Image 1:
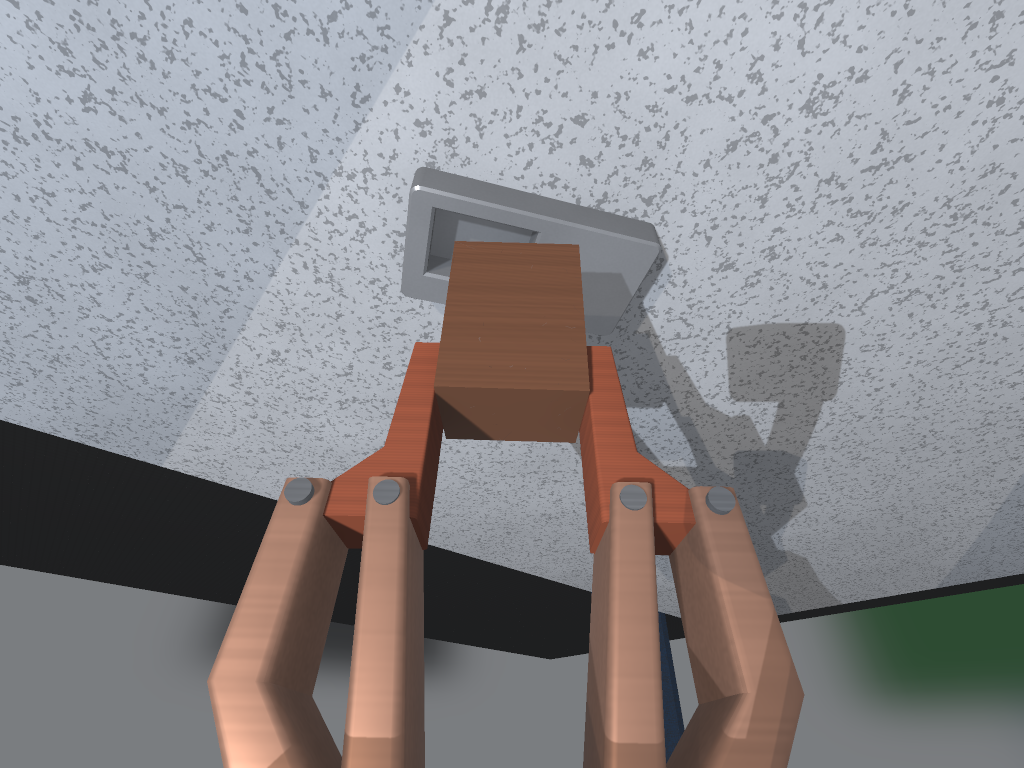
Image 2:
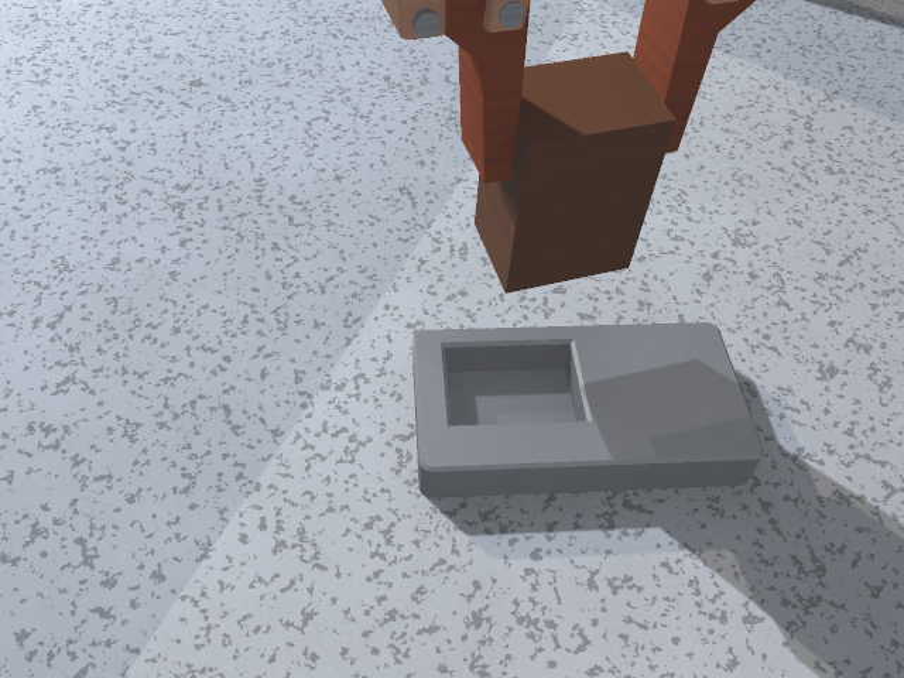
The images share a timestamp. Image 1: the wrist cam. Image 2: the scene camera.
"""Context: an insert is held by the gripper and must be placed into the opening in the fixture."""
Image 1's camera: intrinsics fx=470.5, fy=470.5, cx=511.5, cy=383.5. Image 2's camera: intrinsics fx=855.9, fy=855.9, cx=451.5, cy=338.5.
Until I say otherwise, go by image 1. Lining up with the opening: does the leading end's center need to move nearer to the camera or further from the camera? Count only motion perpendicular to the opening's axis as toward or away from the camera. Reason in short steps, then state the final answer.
Image 1: leading end at (516, 276), opening at (479, 255)
Image 2: leading end at (550, 245), opening at (513, 380)
Let g be the gap along the axis, d the offset away from image 1's camera, and s the offset to the right in image 1
s ≈ 11.4 mm
In image 1 it looks 4.6 mm out along the axis: 0.59 g + 0.8 d - 0.05 s = 4.6
In image 2 it looks 34.2 mm out along the axis: 0.64 g - 0.71 d + 0.29 s = 34.2
Solving: g = 30.5 mm, d = -16.0 mm
Answer: further

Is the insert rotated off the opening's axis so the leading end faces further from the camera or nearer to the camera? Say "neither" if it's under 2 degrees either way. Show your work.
If it were straight, the insert would be seen about 39° from end-on
It's seen about 44° from end-on
Its tail end leans 44 - 39 = 5° further from the camera, so its leading end points nearer to the camera
Answer: nearer

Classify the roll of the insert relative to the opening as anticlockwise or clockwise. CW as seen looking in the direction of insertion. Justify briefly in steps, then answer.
Across its leading end, its midline runs from (458, 275) to (573, 278)
Matched to the opening, that would run from (459, 265) to (570, 288)
So it's rolled about 13° anticlockwise
Answer: anticlockwise

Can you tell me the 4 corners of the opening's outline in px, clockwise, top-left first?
(434, 210), (538, 234), (518, 293), (426, 274)

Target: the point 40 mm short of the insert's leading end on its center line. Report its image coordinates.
(511, 399)

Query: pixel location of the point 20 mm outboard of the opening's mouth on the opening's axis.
(476, 293)

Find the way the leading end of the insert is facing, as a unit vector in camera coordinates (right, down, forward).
[0.03, -0.83, 0.55]

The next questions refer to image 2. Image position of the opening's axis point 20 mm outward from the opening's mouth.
(520, 328)

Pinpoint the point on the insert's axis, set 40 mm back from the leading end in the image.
(577, 113)

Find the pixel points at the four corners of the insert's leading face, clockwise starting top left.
(474, 223), (591, 201), (628, 267), (505, 293)

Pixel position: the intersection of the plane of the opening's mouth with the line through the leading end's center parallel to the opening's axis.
(537, 329)

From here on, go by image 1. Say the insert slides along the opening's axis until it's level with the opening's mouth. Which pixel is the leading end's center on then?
(517, 215)
